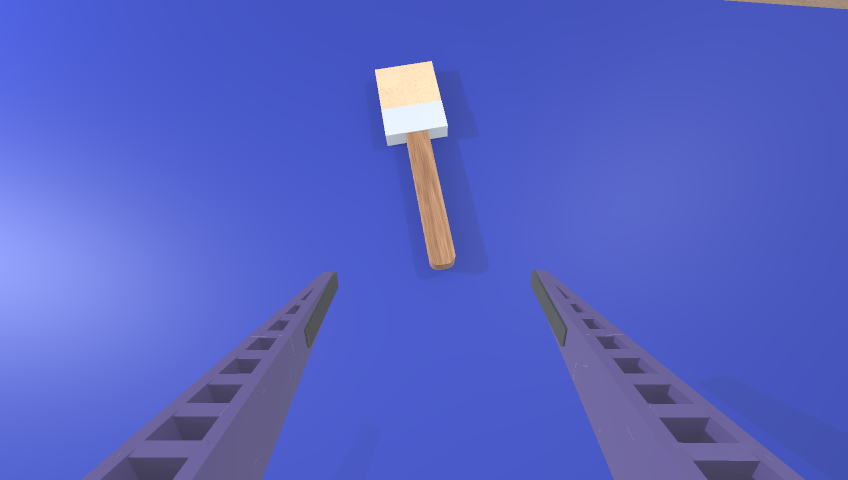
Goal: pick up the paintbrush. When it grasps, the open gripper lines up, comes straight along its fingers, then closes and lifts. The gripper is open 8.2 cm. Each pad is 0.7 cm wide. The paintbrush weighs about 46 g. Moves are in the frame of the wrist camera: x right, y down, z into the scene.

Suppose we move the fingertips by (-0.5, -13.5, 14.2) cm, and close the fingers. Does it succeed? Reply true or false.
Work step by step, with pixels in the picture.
Open fingertips: (373, 97) and (472, 95)
Their height above the table: 1.1 cm
Way in: clear.
The fingers overlap it by 0.7 cm from their tips.
Width at the pads: 5.0 cm
Once gripped, the pads press on it about 5° from head-on.
Weight: about 46 g
Center of mass: (417, 136)
The pads can hold that.
Answer: true

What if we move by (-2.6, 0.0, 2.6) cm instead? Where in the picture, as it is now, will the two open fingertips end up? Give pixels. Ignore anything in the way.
(298, 273) and (462, 272)

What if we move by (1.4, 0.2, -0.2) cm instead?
(369, 284) and (566, 282)

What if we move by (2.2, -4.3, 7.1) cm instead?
(400, 198) and (531, 196)

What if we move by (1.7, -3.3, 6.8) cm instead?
(392, 213) and (525, 211)

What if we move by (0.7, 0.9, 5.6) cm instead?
(372, 283) and (513, 282)

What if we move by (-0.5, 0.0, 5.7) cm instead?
(353, 268) and (493, 267)

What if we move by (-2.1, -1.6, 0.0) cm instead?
(289, 242) and (482, 240)
